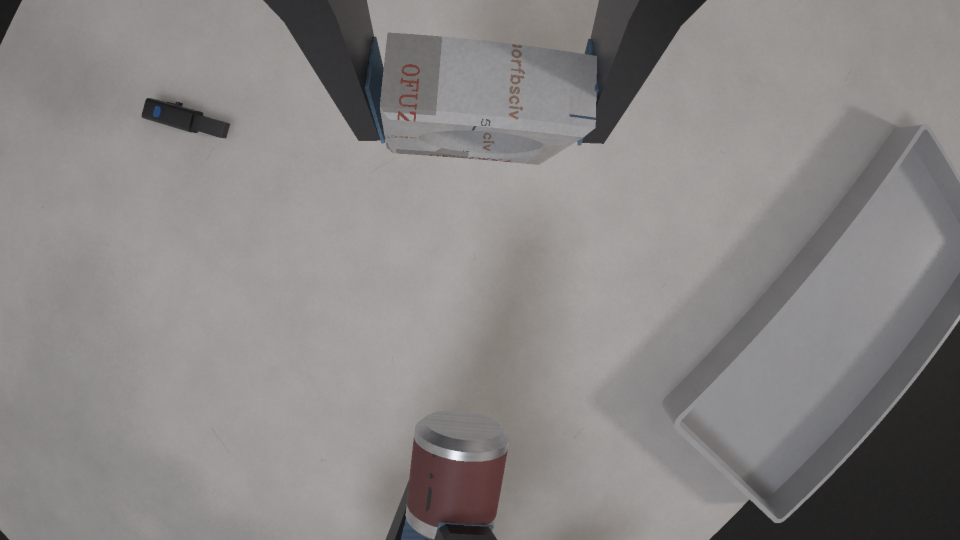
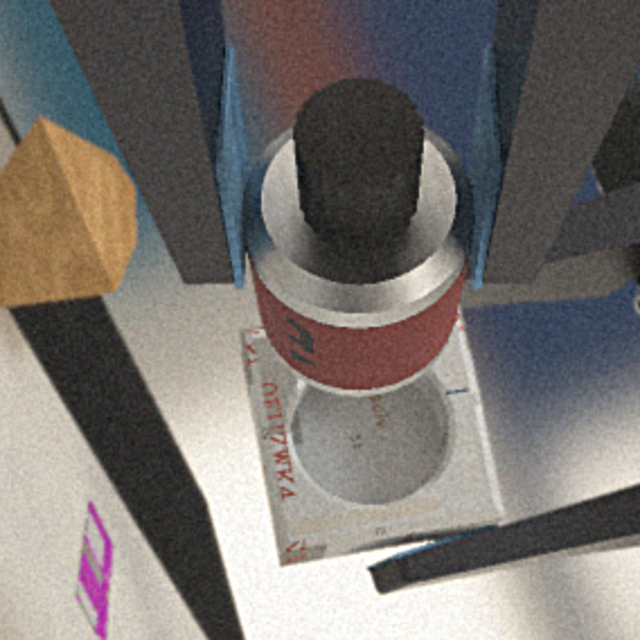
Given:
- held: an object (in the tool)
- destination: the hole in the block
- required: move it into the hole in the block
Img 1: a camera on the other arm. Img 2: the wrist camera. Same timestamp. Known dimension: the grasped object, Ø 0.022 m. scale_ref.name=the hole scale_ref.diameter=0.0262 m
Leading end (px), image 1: (463, 424)
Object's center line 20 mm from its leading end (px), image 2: (358, 233)
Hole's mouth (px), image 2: (371, 425)
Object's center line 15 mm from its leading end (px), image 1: (455, 480)
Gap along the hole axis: 62.1 mm
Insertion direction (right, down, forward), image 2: [-0.11, 0.10, 0.99]
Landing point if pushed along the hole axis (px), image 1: (479, 152)
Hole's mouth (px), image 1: (480, 146)
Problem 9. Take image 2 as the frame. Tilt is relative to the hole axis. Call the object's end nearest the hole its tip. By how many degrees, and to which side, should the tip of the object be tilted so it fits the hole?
4.8° to the left
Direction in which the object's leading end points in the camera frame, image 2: [-0.02, 0.15, 0.99]
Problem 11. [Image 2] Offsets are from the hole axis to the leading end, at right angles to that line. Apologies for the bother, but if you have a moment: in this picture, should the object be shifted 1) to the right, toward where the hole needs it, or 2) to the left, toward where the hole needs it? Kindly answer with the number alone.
1
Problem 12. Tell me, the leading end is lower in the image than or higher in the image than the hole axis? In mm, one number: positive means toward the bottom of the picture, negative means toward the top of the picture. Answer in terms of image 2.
+2.3
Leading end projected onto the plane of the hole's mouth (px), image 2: (326, 438)
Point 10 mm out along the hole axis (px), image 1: (477, 192)
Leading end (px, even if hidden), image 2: (358, 310)
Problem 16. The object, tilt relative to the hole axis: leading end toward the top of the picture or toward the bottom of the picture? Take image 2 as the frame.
Down
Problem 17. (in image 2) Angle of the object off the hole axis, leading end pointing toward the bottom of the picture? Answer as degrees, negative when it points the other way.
+2.9
